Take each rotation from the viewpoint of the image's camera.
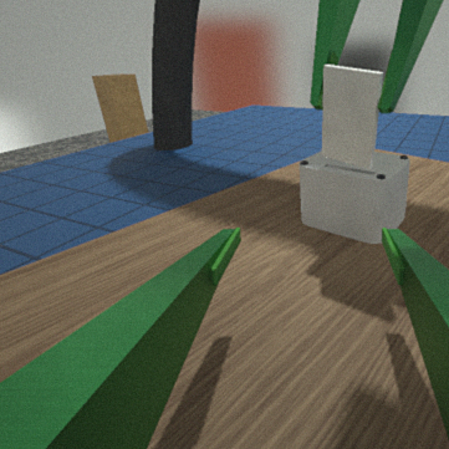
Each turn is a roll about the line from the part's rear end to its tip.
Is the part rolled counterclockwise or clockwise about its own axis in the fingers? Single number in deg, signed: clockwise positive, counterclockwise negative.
5
